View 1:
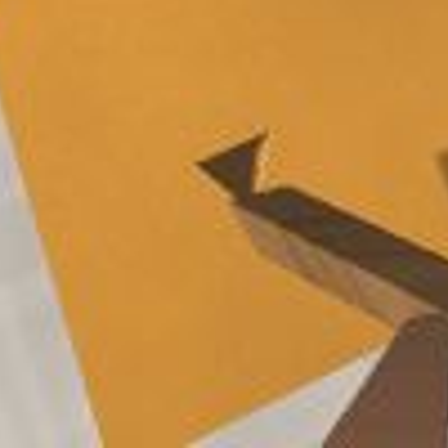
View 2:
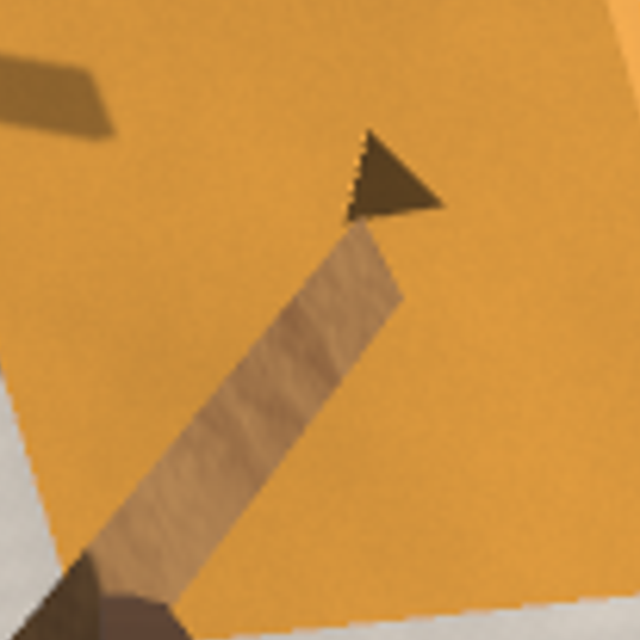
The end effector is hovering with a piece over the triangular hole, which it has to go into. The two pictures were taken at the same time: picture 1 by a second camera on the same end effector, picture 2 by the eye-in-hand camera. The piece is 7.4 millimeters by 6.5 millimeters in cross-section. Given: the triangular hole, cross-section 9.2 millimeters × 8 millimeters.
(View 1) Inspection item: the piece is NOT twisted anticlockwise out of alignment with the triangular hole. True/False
True
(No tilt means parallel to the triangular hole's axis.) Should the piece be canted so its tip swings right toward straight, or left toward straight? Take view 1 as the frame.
Right
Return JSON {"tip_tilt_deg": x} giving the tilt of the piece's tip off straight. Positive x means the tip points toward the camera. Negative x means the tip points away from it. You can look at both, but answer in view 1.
{"tip_tilt_deg": -2}
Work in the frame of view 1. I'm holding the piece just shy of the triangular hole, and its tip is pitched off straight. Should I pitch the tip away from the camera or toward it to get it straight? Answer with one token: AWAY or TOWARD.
TOWARD
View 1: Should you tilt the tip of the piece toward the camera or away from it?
toward
